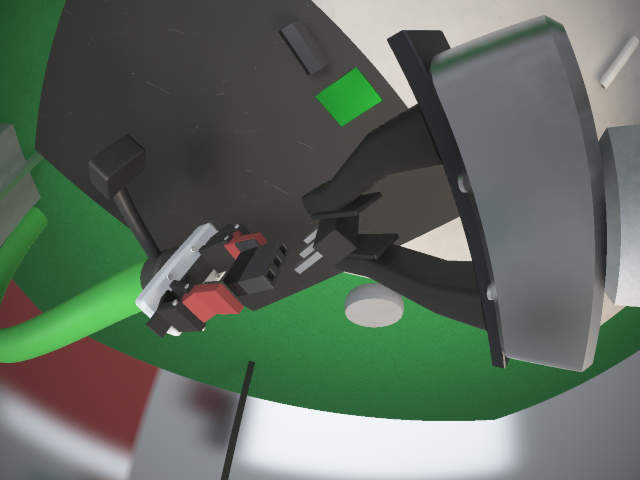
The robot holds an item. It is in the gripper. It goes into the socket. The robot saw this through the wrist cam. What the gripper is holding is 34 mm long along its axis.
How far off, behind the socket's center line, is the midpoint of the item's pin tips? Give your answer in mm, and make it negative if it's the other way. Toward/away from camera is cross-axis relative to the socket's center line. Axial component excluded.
-16.4
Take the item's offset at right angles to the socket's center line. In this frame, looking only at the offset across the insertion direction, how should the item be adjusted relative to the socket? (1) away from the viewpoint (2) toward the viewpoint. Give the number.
1
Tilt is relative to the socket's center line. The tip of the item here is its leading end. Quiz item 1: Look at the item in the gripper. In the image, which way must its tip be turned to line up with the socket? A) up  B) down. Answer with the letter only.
A
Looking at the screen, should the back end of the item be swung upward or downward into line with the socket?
downward
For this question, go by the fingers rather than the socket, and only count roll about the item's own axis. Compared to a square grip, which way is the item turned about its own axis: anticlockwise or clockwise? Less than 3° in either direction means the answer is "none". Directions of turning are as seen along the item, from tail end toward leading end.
anticlockwise
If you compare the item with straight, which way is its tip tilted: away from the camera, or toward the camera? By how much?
Away from the camera, 6 degrees
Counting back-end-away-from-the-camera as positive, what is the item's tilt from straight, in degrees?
-6 degrees
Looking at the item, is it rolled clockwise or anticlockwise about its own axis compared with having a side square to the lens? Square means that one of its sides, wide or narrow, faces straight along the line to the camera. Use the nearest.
anticlockwise
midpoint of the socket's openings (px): (277, 261)
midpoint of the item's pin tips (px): (302, 254)
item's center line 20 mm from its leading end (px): (328, 232)
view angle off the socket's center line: 53°
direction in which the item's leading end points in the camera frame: [-0.66, 0.54, 0.52]
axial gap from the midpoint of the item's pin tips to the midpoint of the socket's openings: 29.3 mm
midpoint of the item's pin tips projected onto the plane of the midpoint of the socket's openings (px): (261, 266)
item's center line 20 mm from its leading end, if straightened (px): (335, 244)
